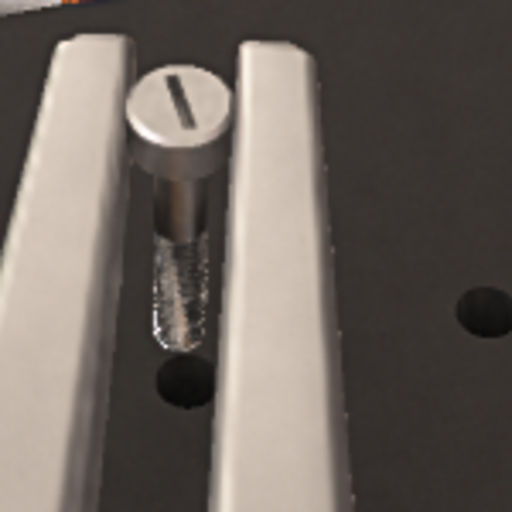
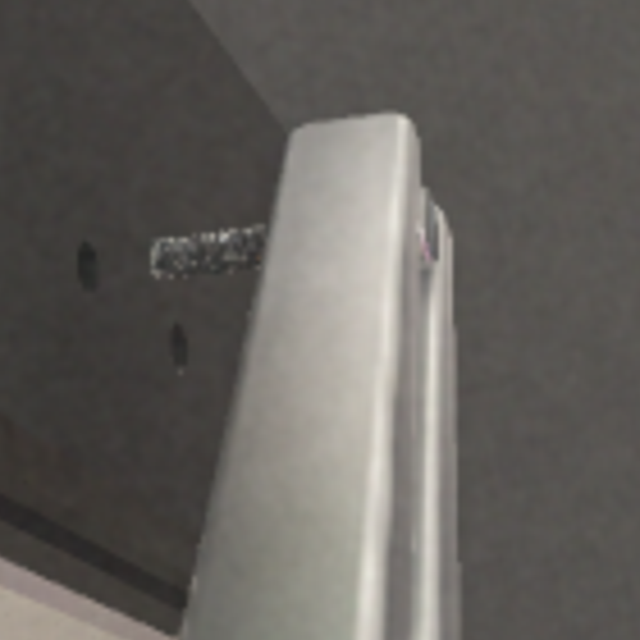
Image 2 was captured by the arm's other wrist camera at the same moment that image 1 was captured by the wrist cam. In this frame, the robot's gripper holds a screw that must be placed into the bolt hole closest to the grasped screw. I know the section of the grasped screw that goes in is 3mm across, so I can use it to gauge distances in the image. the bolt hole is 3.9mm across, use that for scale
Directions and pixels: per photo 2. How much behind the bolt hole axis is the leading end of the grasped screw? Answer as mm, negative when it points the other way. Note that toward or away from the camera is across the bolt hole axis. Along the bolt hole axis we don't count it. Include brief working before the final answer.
Photo 2: tip at [156, 259], bolt hole at [88, 268]
Photo 1: tip at [180, 331], bolt hole at [187, 381]
Let g be the gap along the axis, d the offset away from photo 2's camera, and s the offset downward in photo 2
s ≈ 0.0 mm
In photo 2 it looks 4.8 mm out along the axis: 0.93 g + 0.37 d = 4.8
In photo 1 it looks -0.5 mm across the axis (right is positive): 0.79 d + 0.61 s = -0.5
Solving: g = 5.4 mm, d = -0.6 mm
So: -0.6
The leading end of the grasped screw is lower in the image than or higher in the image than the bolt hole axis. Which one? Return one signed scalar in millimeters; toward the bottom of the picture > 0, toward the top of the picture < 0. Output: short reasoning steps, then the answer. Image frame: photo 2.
Tip at [156, 259], bolt hole at [88, 268]
Gap along the axis ≈ 5.4 mm
Pushed straight in, it lands at [85, 268]
Its miss has a component of 0.4 px toward the bottom of the picture
Scale that way ≈ 14.0 px/mm
Offset = 0.4 / 14.0 = 0.0 mm
So: 0.0
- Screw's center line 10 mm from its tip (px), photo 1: [180, 222]
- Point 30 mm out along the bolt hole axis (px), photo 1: [189, 36]
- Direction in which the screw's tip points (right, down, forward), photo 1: [-0.02, 0.71, 0.70]
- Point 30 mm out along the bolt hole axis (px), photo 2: [497, 216]
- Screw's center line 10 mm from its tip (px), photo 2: [292, 243]
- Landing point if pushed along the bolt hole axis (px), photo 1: [179, 386]
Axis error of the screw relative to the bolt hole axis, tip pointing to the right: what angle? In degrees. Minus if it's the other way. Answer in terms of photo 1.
0
